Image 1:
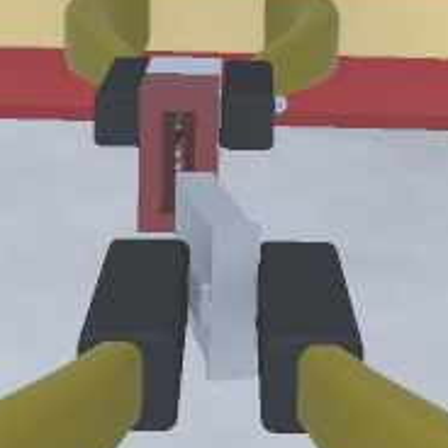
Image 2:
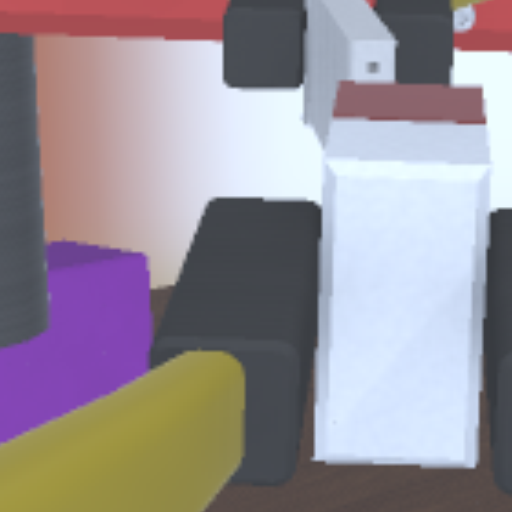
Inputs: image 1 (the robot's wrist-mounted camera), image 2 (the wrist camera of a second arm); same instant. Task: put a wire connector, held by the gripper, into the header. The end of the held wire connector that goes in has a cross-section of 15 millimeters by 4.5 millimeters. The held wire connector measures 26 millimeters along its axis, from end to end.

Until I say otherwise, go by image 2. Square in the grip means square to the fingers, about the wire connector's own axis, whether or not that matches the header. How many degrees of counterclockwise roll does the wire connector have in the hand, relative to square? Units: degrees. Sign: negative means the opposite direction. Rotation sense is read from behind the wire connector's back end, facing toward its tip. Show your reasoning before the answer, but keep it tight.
Across its tip, its midline runs from (347, 118) to (394, 116)
Square in the fingers, that would run from (347, 117) to (393, 116)
So it's rolled about 0°
Answer: 0
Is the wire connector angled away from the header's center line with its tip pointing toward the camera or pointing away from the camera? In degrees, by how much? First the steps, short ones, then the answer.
Tip at (370, 117)
20 mm back along its center line: (336, 61)
If it were straight, that would be at (376, 70)
The difference has a component of 6.6 px toward the camera
At about 9.21 px/mm, that's 6.6 / 9.21 = 0.7 mm
Its back end leans asin(0.7 / 20) = 2° that way, so its tip points away from the camera
Answer: away, 2°
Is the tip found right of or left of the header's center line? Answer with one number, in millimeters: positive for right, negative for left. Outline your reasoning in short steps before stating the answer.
Tip at (370, 117), header at (405, 214)
Gap along the axis ≈ 29.2 mm
Pushed straight in, it lands at (360, 208)
Its miss has a component of 45.6 px left
Scale that way ≈ 12.42 px/mm
Offset = 45.6 / 12.42 = 3.7 mm
Answer: -3.7
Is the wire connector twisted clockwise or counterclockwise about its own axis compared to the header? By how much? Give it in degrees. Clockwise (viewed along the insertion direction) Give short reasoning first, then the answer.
Across its tip, its midline runs from (347, 118) to (394, 116)
Matched to the header, that would run from (347, 117) to (393, 116)
So it's rolled about 1° clockwise
Answer: clockwise, 1°
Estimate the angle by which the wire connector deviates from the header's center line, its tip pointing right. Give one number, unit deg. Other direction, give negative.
13
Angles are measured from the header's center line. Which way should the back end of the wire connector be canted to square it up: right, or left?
It should be canted right.
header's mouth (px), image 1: (177, 163)
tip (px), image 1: (192, 230)
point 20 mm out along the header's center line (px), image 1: (167, 208)
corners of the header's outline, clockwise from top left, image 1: (160, 110), (196, 111), (194, 214), (158, 213)
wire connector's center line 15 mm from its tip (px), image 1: (215, 270)
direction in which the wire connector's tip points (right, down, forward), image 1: [-0.23, -0.18, 0.96]
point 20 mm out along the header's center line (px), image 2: (407, 148)
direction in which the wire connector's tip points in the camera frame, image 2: [0.22, 0.24, -0.95]
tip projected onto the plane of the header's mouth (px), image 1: (202, 161)
